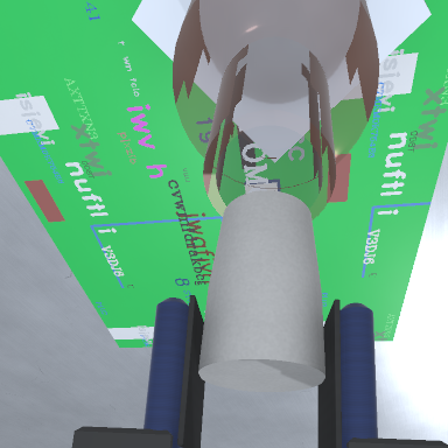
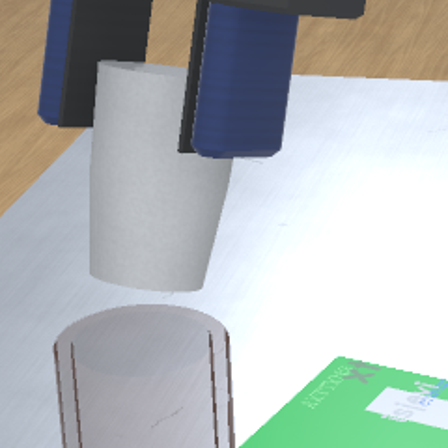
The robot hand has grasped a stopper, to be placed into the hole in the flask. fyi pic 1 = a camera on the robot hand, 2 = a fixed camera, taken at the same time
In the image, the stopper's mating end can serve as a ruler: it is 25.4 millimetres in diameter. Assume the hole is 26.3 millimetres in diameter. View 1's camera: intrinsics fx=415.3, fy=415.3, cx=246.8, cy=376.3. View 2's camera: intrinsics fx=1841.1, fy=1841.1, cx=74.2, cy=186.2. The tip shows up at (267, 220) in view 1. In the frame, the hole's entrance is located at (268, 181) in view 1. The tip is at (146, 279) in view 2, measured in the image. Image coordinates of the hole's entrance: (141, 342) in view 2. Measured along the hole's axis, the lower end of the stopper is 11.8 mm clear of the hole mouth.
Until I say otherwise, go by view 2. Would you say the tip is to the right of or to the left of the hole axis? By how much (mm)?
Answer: Right, 1.7 mm

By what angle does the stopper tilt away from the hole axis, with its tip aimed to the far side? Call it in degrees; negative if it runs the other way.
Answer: -14

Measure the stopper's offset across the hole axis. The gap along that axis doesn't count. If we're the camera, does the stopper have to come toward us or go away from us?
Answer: toward us

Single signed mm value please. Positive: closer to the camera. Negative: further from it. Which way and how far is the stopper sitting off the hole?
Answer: -2.1

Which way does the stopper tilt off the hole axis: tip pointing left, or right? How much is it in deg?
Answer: Left, 11°
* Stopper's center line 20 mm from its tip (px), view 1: (264, 298)
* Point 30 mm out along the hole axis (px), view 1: (264, 265)
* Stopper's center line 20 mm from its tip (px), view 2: (159, 172)
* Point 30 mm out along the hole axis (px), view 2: (130, 193)
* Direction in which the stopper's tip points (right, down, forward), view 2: [-0.12, 0.98, 0.14]
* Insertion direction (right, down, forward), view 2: [0.08, 0.92, 0.37]
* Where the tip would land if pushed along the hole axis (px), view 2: (150, 337)
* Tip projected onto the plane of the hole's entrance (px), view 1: (268, 191)
